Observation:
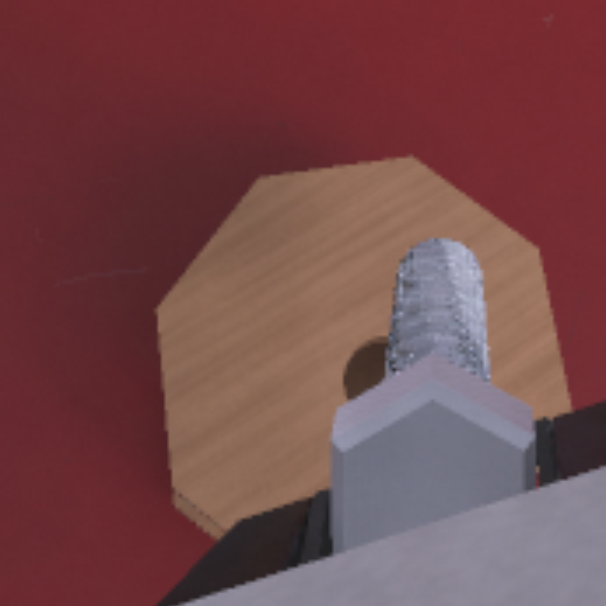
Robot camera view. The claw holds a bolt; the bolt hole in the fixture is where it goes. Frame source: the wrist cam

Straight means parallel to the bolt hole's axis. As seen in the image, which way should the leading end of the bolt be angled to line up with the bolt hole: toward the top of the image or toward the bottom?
bottom
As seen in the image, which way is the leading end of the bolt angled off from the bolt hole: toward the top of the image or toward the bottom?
top
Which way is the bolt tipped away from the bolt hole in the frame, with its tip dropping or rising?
rising
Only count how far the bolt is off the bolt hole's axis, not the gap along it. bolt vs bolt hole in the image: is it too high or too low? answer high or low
high
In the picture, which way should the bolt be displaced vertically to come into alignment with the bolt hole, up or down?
Down
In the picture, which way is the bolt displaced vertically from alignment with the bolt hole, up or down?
Up
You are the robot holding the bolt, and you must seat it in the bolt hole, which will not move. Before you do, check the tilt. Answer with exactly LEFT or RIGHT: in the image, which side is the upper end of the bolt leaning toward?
LEFT
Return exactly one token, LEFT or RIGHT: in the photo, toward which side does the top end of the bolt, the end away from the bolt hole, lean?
LEFT
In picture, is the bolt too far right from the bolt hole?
Yes
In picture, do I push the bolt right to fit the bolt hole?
No
